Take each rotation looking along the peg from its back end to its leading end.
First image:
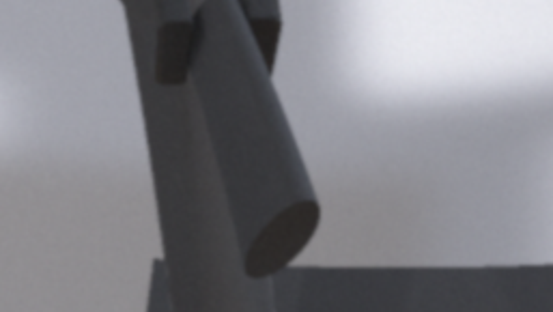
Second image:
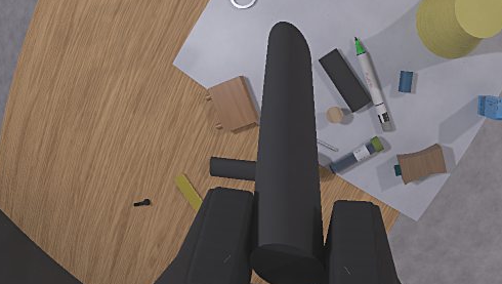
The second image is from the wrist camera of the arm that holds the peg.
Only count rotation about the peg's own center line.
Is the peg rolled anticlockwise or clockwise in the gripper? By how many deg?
17° anticlockwise
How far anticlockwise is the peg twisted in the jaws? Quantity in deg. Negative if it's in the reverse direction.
+17
